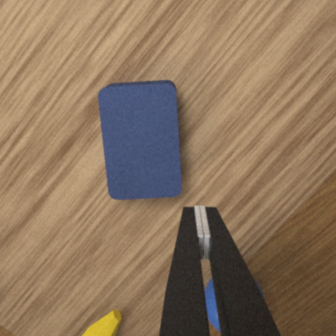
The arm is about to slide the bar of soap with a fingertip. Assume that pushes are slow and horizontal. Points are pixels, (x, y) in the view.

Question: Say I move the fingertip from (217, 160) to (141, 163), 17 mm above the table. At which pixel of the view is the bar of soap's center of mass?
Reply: (142, 139)

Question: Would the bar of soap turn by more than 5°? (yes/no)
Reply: yes
